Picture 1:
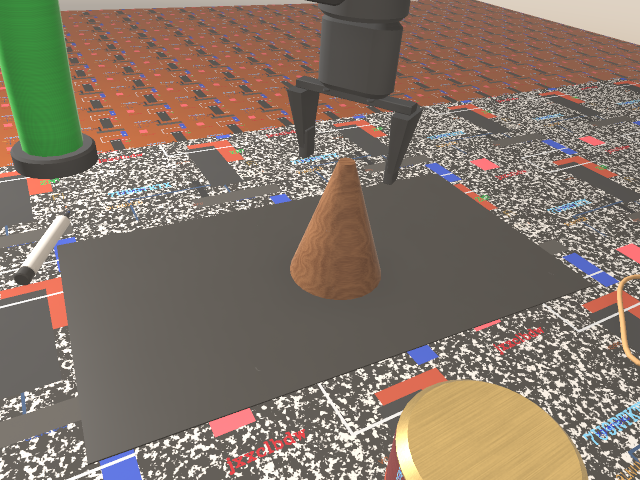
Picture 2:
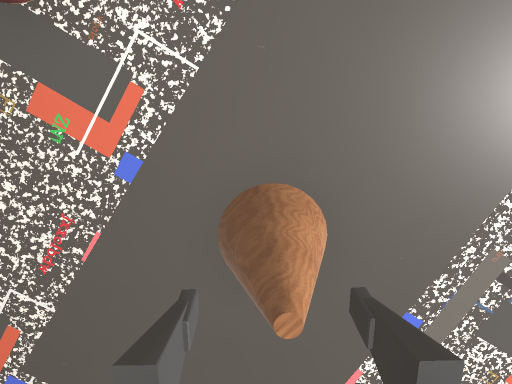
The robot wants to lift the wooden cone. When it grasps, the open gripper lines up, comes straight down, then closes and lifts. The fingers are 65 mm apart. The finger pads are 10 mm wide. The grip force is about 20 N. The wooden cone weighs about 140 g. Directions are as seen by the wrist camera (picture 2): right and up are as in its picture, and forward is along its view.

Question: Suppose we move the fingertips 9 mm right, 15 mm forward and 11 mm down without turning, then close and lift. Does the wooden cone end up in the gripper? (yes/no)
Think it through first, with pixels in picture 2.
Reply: Open fingertips: (223, 315) and (359, 313)
Their height above the table: 99 mm
Way in: clear.
The fingers overlap it by 10 mm from their tips.
Width at the pads: 19 mm
Once gripped, the pads press on it about 20° from head-on.
Weight: about 140 g
Center of mass: (275, 254), 0 mm horizontally from the middle of where it's gripped
The pads can hold that.
Answer: yes

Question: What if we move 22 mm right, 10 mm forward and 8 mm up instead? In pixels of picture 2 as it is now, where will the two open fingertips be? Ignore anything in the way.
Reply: (250, 277) and (391, 276)

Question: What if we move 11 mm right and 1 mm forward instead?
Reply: (225, 301) and (375, 299)

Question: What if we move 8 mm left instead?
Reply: (180, 301) and (331, 300)

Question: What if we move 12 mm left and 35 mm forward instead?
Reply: (186, 280) and (308, 279)

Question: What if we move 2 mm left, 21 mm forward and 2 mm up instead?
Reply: (201, 283) and (333, 281)

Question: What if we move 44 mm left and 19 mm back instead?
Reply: (71, 318) and (245, 316)

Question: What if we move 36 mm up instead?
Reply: (198, 218) and (349, 217)

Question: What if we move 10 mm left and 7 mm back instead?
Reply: (171, 307) and (329, 305)
